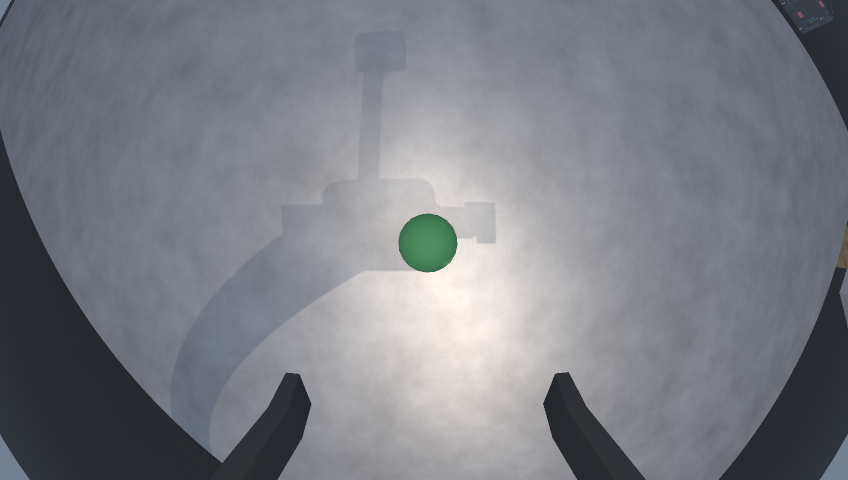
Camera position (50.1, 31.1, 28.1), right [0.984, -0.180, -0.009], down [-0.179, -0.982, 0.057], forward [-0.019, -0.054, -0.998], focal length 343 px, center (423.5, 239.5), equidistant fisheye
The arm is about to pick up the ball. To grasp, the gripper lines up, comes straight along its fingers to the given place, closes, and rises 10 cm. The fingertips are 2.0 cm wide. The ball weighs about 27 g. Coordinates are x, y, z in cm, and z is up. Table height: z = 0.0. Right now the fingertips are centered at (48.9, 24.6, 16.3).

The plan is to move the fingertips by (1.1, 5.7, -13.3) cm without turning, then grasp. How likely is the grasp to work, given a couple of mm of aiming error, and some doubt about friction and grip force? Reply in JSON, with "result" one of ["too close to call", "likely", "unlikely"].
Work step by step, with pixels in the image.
Open fingertips: (363, 232) and (493, 231)
Their height above the table: 3.0 cm
Way in: clear.
The fingers overlap it by 1.9 cm from their tips.
Width at the pads: 4.2 cm
Once gripped, the pads press on it about 10° from head-on.
Weight: about 27 g
Center of mass: (427, 243)
The pads can hold that.
Answer: {"result": "likely"}
